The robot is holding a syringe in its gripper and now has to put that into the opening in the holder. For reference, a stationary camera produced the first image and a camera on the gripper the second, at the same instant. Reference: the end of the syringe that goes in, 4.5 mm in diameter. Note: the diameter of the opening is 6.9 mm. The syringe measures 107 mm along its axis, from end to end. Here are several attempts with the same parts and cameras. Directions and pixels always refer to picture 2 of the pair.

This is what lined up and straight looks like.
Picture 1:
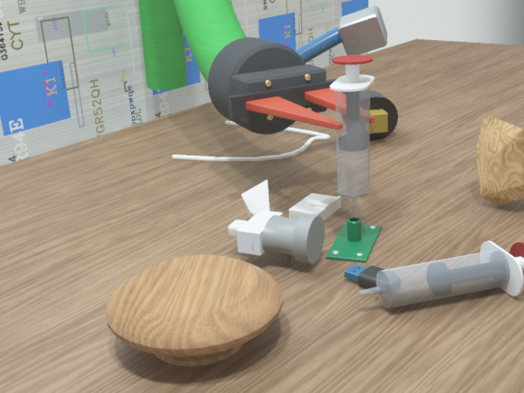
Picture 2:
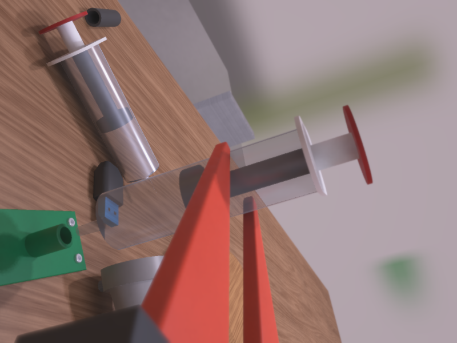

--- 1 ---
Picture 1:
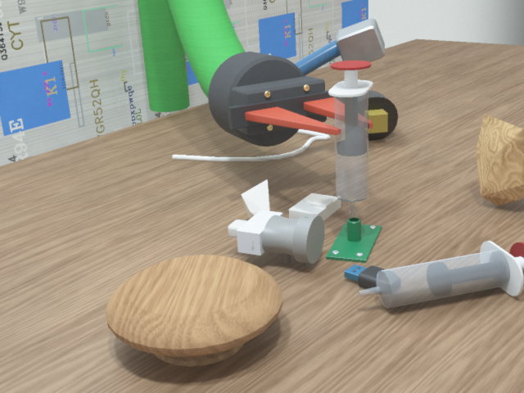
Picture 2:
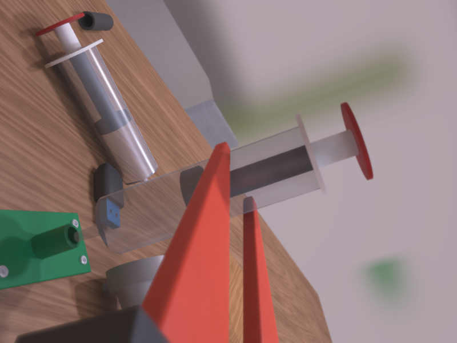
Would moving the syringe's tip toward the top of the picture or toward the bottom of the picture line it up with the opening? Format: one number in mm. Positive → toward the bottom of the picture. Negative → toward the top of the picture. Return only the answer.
-1.1
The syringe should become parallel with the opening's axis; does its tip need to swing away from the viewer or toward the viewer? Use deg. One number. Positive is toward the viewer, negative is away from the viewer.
0.0
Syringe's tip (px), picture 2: [76, 237]
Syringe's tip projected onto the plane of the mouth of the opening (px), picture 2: [72, 238]

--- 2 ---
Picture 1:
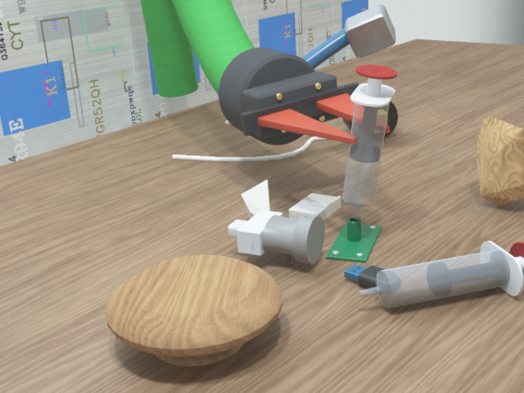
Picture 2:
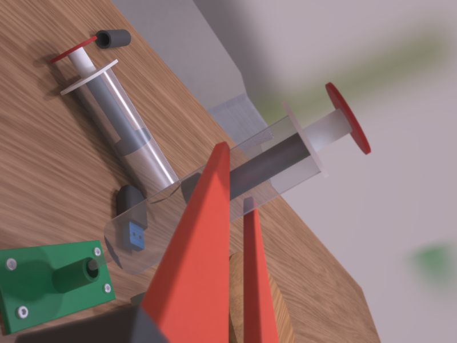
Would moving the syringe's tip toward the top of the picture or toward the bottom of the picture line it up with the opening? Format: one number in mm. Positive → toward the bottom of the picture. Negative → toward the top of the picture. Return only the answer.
+1.2
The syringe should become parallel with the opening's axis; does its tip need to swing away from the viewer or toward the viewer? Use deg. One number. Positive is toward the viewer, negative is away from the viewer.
-4.3
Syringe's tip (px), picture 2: [91, 266]
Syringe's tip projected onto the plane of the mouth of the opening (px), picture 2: [90, 266]

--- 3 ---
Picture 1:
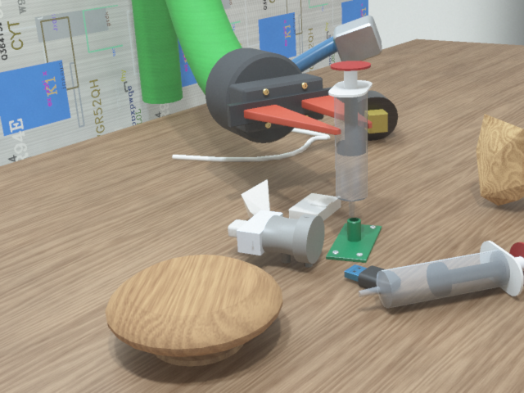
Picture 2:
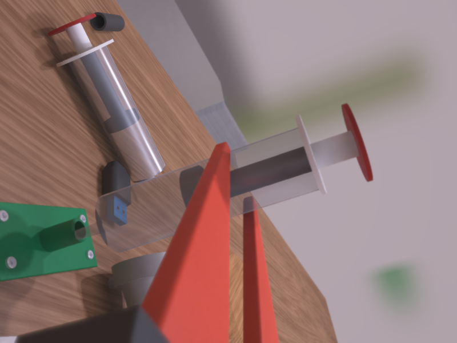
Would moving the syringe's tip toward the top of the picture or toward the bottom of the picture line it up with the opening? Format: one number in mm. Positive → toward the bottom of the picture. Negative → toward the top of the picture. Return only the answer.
-1.6
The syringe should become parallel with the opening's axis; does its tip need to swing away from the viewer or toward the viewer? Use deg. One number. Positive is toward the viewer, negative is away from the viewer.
-0.2
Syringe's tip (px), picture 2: [77, 234]
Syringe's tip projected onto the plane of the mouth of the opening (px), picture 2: [75, 235]

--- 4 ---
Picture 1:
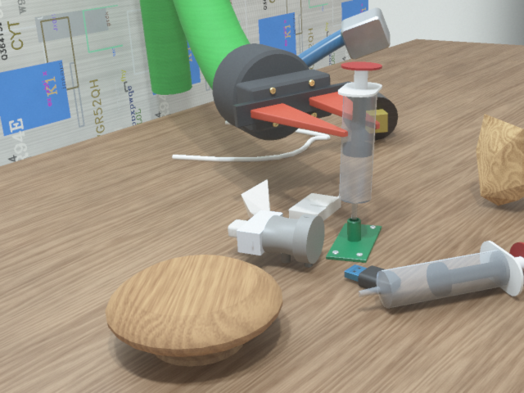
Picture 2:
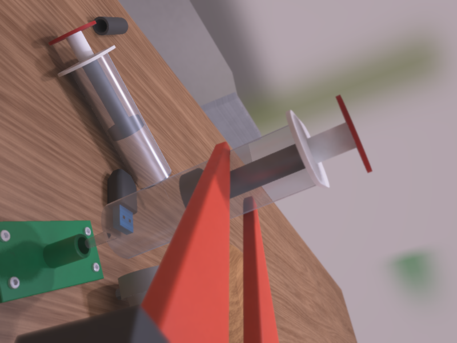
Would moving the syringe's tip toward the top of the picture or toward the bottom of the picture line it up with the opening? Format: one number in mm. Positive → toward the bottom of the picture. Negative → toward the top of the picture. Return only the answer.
0.0
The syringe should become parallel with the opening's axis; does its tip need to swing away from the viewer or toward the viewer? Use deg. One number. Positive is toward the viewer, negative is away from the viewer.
+1.7
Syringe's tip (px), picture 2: [88, 243]
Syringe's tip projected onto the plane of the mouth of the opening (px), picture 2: [85, 244]
